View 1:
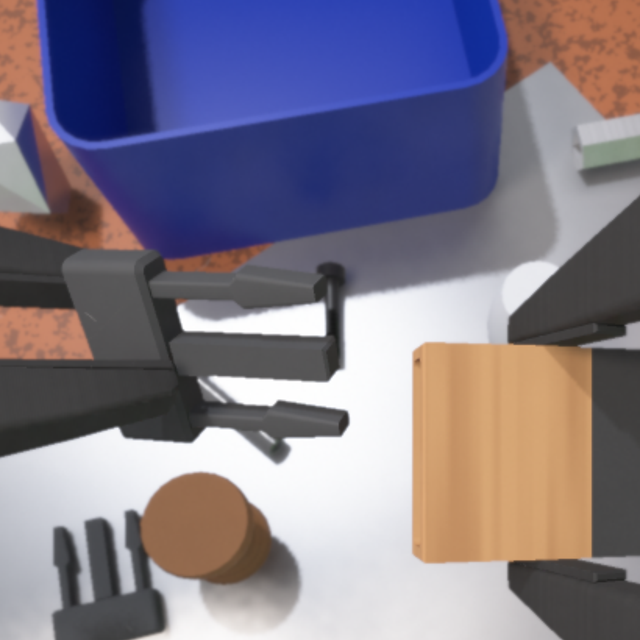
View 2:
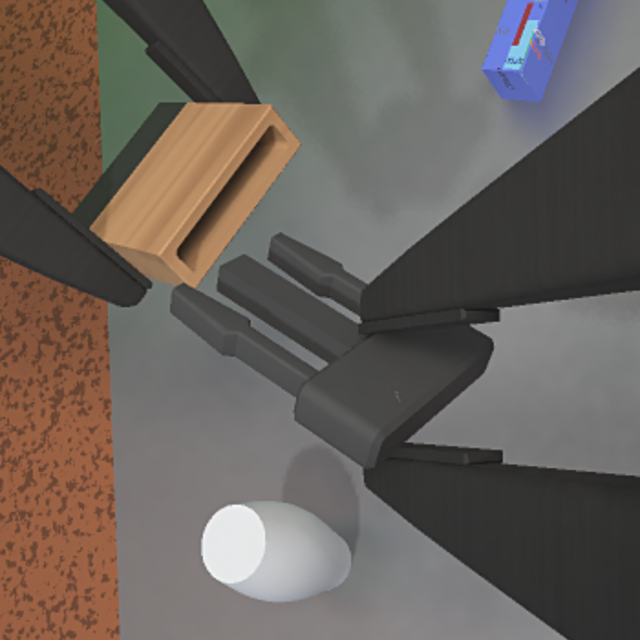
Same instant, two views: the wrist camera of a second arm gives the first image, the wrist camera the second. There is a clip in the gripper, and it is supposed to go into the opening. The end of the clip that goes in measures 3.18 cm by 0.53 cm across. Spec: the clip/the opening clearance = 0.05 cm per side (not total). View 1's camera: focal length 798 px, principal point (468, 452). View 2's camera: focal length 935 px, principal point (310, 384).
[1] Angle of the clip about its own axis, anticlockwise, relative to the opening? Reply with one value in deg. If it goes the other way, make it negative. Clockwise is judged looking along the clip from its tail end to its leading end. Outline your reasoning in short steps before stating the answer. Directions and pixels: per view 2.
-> Across its leading end, its midline runs from (226, 283) to (230, 258)
Matched to the opening, that would run from (232, 277) to (224, 263)
So it's rolled about 34° clockwise
=> -34
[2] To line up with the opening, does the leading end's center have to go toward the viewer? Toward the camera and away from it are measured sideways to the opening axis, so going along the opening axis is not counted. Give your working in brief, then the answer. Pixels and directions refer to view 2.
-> View 2: leading end at (228, 270), opening at (233, 197)
View 1: leading end at (333, 359), opening at (417, 452)
Let g be the gap along the axis, d the offset away from view 2's camera, and s the offset downward in view 2
s ≈ 13.4 mm
In view 2 it looks 0.7 mm out along the axis: 0.57 g + 0.82 d - 0.05 s = 0.7
In view 1 it looks 14.2 mm out along the axis: 0.98 g + 0.16 d + 0.09 s = 14.2
Solving: g = 14.6 mm, d = -8.5 mm
=> No
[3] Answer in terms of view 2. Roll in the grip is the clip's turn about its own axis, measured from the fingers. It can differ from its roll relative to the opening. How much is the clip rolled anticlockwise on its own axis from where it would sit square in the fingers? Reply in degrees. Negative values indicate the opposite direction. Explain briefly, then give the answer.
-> Across its leading end, its midline runs from (226, 283) to (230, 258)
Square in the fingers, that would run from (221, 284) to (235, 257)
So it's rolled about 30° anticlockwise
=> 30
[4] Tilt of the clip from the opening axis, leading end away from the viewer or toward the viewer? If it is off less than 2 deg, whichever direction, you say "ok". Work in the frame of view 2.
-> Toward
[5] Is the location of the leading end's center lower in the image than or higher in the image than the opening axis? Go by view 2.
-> Lower
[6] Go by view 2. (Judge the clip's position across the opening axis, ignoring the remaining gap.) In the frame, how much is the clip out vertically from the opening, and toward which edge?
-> 13.4 mm, toward the bottom edge
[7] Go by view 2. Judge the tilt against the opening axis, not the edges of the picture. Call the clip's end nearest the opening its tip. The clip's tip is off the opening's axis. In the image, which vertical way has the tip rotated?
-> Up
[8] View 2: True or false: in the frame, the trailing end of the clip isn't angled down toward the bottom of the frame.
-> False
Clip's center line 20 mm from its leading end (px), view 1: (227, 354)
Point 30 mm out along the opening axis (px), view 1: (239, 452)
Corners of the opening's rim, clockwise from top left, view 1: (413, 361), (420, 356), (420, 548), (413, 544)
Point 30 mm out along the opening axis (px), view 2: (335, 212)
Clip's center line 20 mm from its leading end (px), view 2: (315, 326)
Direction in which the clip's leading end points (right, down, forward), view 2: [-0.77, -0.51, 0.38]
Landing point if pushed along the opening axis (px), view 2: (184, 259)
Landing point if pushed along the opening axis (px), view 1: (417, 362)
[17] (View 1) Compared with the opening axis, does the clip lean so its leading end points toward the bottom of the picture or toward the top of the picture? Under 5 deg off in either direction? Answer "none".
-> none
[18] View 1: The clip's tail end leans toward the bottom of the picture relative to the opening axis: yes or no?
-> No
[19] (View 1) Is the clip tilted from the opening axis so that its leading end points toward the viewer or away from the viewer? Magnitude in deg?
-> Toward, 27 deg
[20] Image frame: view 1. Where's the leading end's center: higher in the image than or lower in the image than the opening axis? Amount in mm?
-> Higher, 15.8 mm
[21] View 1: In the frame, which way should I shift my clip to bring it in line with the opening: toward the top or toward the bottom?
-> bottom
